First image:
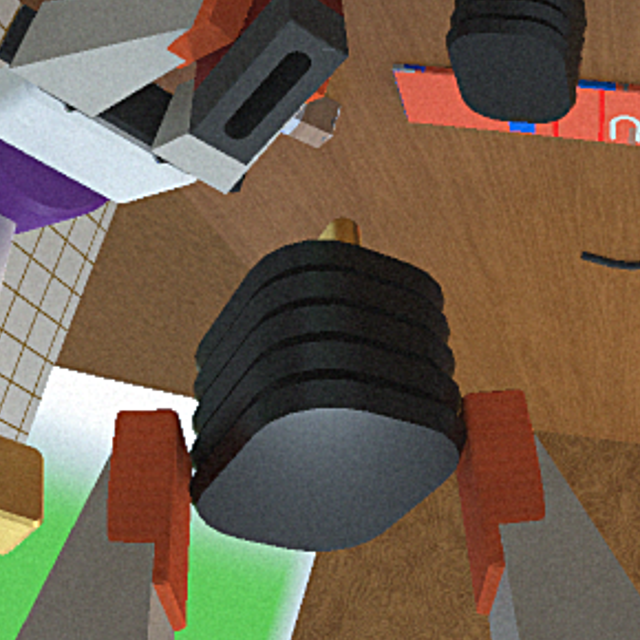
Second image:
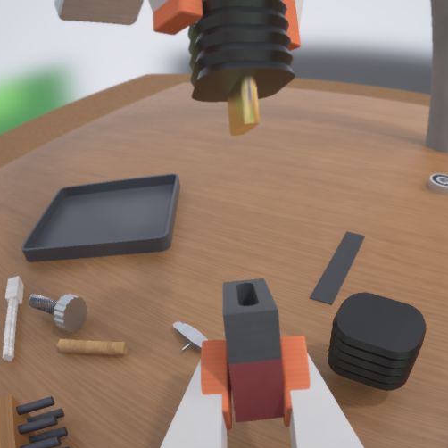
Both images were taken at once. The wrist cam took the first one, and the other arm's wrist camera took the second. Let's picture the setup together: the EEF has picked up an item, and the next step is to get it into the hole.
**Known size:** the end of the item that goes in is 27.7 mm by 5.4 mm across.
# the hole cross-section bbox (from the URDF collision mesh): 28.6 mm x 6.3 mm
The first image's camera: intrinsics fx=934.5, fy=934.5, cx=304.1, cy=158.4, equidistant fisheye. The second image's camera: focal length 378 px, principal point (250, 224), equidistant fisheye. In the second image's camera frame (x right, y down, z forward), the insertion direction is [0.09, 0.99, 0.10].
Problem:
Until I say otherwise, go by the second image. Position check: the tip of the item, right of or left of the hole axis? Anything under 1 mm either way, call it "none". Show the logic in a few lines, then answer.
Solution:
Tip at (243, 129), hole at (246, 293)
Gap along the axis ≈ 56.0 mm
Pushed straight in, it lands at (257, 286)
Its miss has a component of 11.5 px right
Scale that way ≈ 2.85 px/mm
Offset = 11.5 / 2.85 = 4.0 mm
=> right
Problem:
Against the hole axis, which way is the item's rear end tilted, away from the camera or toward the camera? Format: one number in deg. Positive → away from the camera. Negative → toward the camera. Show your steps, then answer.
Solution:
If it were straight, the item would be seen about 99° from end-on
It's seen about 99° from end-on
Its rear end leans 99 - 99 = 0°
=> 0
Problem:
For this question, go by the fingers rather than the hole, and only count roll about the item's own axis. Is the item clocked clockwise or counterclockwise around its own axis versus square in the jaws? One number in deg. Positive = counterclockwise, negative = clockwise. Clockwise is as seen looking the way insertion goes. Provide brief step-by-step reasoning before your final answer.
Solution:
Across its tip, its midline runs from (236, 130) to (251, 129)
Square in the fingers, that would run from (238, 129) to (249, 130)
So it's rolled about 30° clockwise
=> -30
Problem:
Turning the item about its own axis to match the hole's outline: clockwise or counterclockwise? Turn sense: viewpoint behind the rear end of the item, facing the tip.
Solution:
clockwise
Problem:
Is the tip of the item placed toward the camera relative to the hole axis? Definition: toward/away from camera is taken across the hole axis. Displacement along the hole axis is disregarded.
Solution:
no
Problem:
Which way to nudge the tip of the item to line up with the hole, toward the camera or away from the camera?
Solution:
toward
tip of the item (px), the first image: (312, 267)
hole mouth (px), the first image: (266, 96)
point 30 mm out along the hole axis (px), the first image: (266, 185)
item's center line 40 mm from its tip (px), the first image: (322, 462)
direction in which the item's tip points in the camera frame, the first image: [-0.03, -0.64, 0.77]
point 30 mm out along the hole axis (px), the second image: (238, 205)
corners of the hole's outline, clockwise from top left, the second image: (235, 284), (252, 282), (259, 304), (238, 306)
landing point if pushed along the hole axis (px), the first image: (303, 83)
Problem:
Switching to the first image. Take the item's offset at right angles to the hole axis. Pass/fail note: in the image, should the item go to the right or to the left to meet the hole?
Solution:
To the left
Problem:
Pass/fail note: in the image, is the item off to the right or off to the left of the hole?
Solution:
Off to the right
